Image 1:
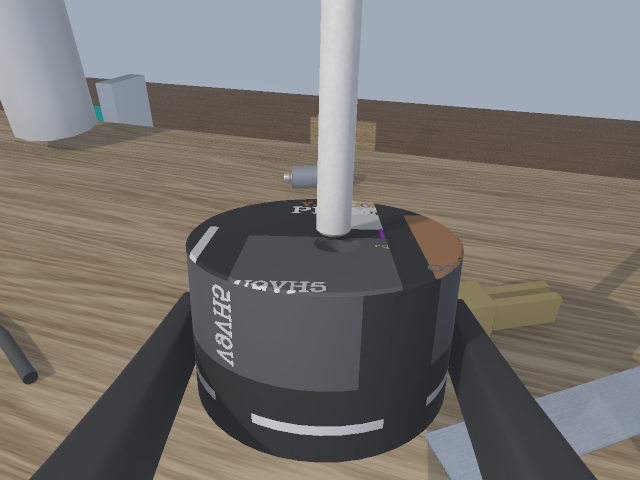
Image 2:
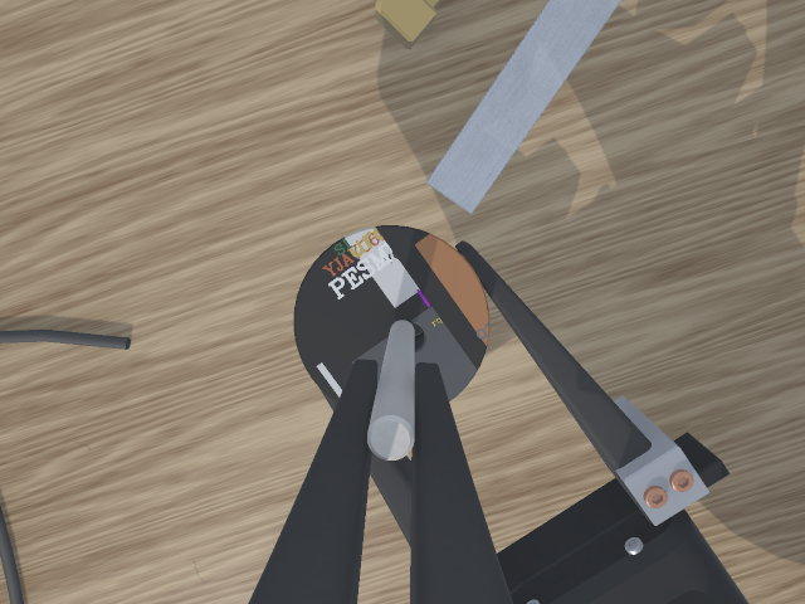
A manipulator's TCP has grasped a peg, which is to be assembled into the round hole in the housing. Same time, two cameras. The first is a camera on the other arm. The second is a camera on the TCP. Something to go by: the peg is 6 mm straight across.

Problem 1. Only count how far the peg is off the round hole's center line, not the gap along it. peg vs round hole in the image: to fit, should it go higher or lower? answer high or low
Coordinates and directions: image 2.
low
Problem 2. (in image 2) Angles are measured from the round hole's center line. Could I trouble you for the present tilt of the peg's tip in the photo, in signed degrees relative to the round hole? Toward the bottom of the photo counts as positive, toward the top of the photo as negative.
-1.7°
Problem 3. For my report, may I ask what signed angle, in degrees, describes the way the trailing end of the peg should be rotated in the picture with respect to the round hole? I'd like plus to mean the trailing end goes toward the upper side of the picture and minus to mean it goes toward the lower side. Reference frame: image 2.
+1.7°
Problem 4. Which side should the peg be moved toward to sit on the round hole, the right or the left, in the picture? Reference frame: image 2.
right
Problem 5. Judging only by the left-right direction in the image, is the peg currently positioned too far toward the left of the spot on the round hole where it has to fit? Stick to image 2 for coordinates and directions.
Yes
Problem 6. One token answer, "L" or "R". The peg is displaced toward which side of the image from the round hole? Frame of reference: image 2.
L
